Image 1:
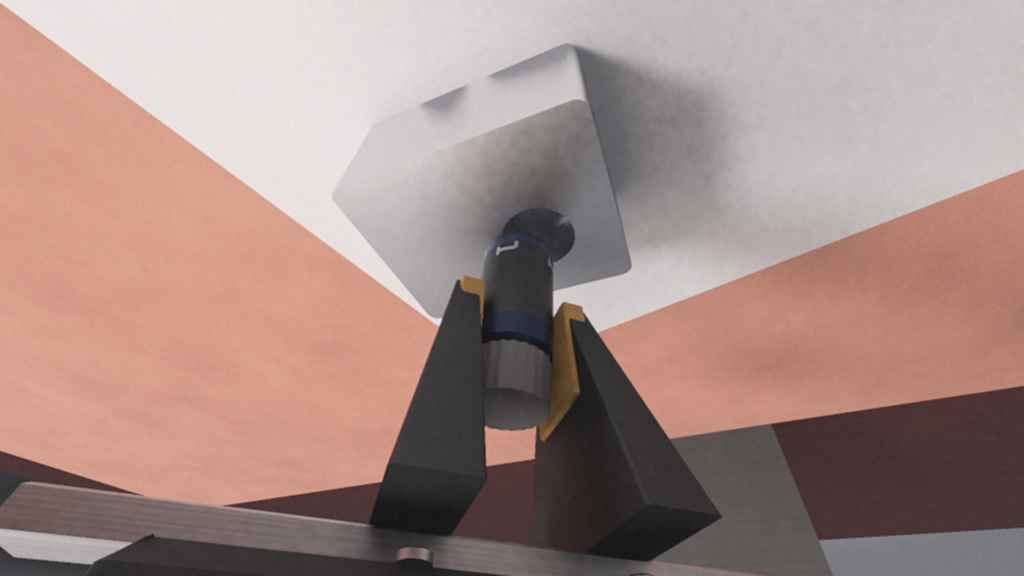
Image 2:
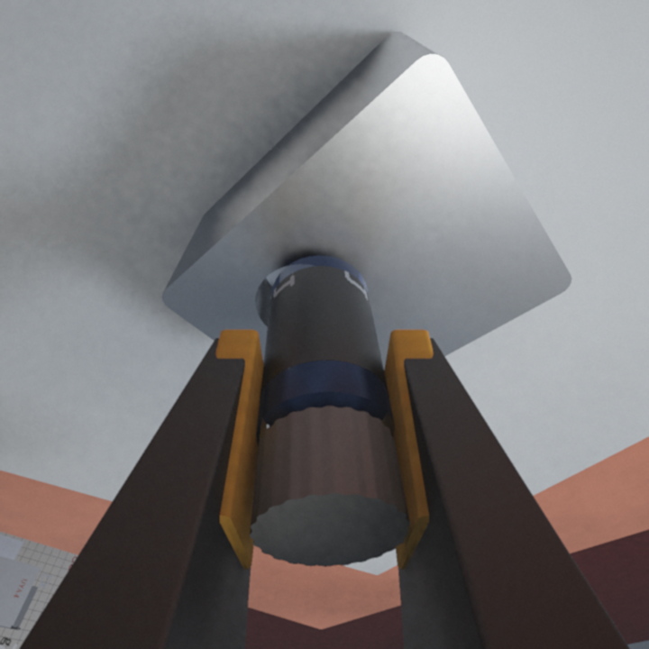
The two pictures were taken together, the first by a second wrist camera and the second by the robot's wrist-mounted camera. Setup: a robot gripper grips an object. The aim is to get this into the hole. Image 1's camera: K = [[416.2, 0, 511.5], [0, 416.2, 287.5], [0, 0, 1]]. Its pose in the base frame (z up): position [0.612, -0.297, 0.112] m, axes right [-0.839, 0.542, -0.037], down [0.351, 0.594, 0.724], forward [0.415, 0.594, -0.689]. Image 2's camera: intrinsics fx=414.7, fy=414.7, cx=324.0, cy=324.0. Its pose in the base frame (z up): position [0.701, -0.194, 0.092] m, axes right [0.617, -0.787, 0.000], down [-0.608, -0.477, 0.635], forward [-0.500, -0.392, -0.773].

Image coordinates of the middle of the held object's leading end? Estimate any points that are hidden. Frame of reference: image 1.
[519, 255]
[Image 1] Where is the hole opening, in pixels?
[538, 238]
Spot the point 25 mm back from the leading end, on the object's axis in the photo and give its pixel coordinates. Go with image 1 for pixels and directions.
[513, 317]
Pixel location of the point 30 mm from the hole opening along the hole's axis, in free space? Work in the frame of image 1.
[538, 314]
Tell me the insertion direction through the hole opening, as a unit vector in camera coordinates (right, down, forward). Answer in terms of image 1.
[0.04, -0.72, 0.69]
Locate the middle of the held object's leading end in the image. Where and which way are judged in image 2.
[319, 292]
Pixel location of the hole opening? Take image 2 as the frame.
[303, 305]
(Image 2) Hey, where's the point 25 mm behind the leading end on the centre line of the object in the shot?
[323, 375]
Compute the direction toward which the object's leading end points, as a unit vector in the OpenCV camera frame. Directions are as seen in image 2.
[-0.04, -0.63, 0.77]
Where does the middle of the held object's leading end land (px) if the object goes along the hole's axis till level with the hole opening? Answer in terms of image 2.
[319, 284]
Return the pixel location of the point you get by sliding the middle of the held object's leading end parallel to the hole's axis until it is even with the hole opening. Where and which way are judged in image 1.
[519, 248]
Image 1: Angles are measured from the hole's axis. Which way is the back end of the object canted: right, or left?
It's canted left.
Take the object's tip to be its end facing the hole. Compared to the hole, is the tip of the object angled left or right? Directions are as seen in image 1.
Right.
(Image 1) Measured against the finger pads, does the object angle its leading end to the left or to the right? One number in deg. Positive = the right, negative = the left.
+2
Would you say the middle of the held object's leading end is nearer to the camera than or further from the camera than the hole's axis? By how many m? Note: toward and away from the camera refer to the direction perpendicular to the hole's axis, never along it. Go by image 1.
0.0041 m further
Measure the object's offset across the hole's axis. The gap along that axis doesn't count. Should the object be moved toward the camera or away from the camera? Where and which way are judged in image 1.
toward the camera
